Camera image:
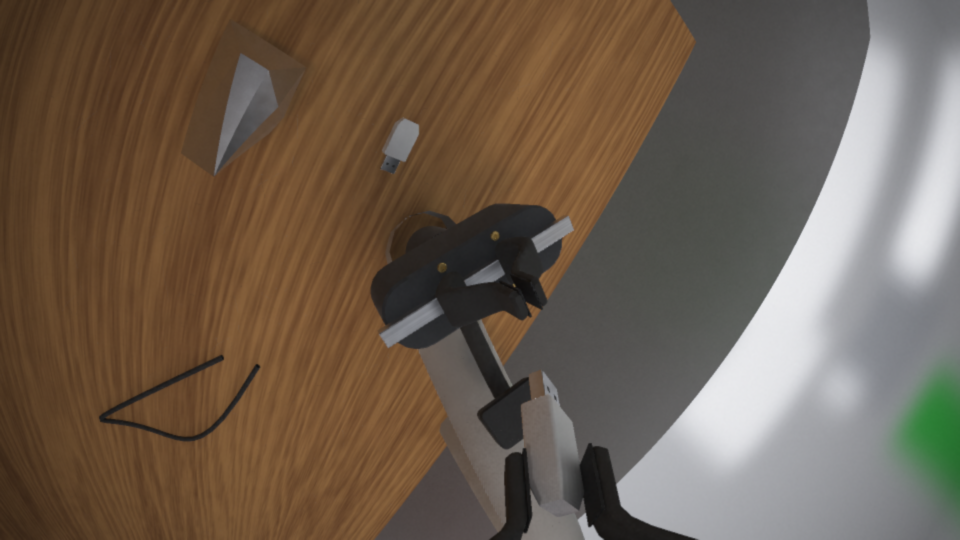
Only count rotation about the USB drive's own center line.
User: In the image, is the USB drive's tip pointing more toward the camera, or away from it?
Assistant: Away
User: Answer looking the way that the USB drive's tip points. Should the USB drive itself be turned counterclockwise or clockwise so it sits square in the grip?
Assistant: Clockwise
